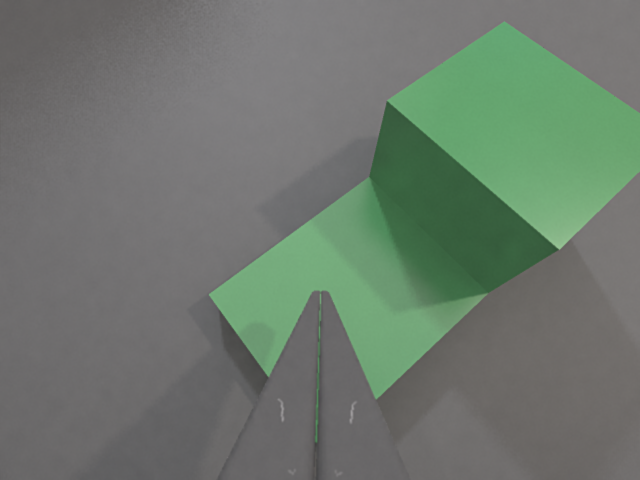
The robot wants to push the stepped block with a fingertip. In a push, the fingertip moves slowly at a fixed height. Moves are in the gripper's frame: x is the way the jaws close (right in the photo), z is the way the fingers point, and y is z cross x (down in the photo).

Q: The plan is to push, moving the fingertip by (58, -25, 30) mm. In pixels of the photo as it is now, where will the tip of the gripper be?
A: (525, 173)

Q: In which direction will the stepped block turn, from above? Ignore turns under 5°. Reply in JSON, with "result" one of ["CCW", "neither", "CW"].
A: {"result": "CCW"}
